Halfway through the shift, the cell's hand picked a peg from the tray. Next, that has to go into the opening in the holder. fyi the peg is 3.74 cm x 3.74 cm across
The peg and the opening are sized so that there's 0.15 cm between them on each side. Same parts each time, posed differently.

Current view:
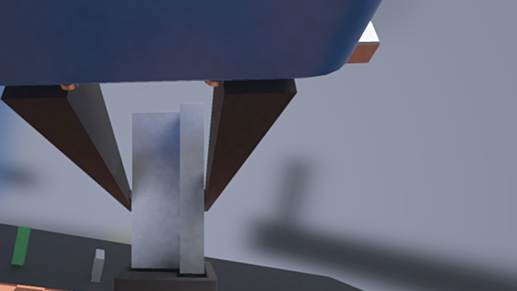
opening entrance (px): (168, 268)
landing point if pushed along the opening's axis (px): (167, 268)

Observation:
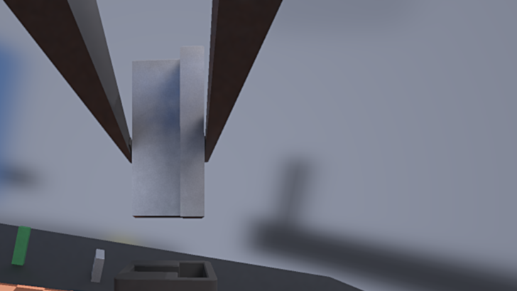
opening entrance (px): (168, 268)
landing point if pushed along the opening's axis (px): (168, 268)

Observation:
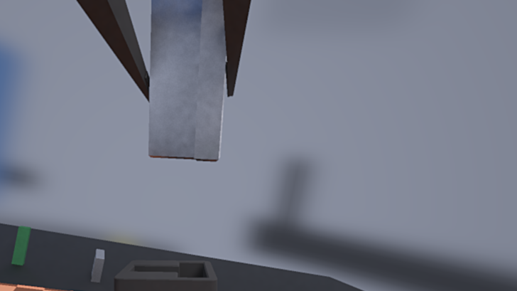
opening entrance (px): (168, 268)
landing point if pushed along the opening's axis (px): (184, 268)

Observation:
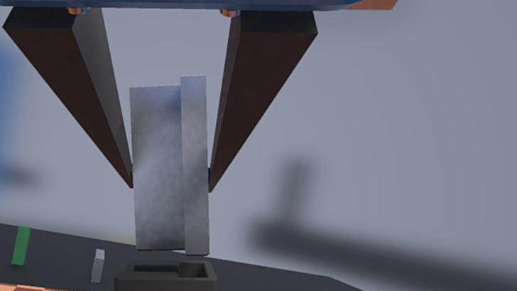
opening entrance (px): (168, 268)
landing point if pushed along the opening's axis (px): (172, 268)

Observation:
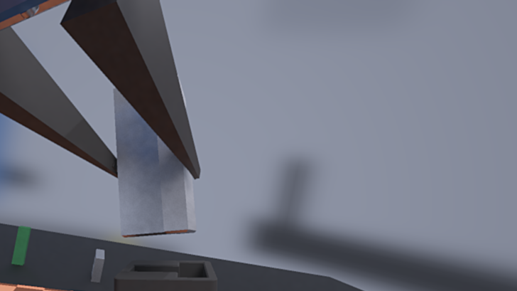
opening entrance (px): (168, 268)
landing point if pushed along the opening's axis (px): (158, 269)
